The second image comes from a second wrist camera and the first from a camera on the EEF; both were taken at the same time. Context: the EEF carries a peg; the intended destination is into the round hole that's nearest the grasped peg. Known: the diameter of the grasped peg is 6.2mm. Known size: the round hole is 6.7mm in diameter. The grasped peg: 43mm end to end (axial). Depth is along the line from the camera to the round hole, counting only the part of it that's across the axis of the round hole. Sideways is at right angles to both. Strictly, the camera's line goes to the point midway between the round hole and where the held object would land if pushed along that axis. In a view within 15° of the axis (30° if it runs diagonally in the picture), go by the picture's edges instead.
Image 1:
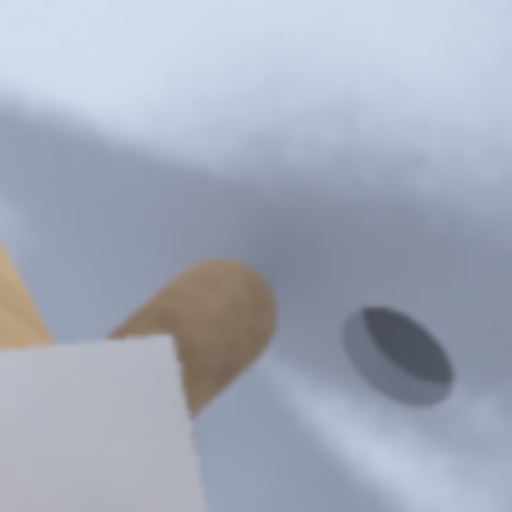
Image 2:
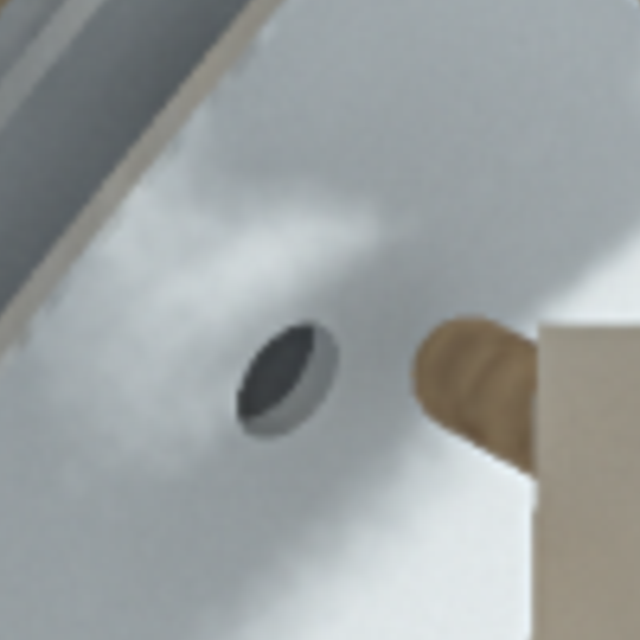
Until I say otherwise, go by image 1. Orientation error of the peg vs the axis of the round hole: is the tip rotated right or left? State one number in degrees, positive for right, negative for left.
4

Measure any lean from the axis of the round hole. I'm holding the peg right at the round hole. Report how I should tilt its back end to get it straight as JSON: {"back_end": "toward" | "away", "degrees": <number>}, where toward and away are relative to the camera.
{"back_end": "toward", "degrees": 4}

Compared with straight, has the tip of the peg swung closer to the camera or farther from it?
closer

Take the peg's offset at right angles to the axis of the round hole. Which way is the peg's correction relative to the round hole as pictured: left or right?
Right

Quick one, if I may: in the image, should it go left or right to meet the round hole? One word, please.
right

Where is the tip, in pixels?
(255, 283)

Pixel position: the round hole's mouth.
(396, 357)

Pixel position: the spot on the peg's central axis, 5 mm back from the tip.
(193, 338)

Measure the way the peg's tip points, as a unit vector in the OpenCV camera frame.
[0.72, -0.63, 0.31]

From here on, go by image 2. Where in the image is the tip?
(428, 352)

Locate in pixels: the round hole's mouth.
(288, 381)

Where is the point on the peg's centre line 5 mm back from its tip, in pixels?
(498, 390)

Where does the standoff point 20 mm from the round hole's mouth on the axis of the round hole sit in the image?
(558, 586)

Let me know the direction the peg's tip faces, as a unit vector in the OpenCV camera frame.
[-0.79, -0.41, 0.47]

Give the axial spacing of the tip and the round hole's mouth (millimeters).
2 mm

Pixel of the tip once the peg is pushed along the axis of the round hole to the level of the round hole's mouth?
(409, 338)

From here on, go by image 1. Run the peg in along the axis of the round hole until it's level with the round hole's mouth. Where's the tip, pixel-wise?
(271, 265)
